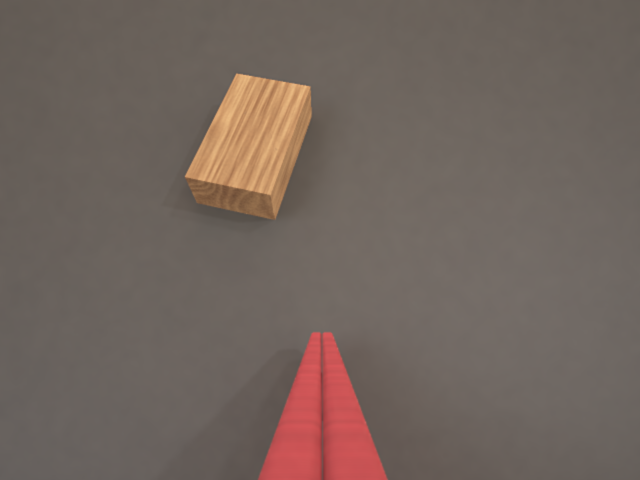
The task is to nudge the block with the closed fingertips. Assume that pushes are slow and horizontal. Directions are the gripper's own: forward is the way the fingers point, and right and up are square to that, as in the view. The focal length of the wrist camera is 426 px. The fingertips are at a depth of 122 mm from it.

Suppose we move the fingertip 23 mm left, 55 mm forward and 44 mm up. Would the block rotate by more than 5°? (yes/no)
no
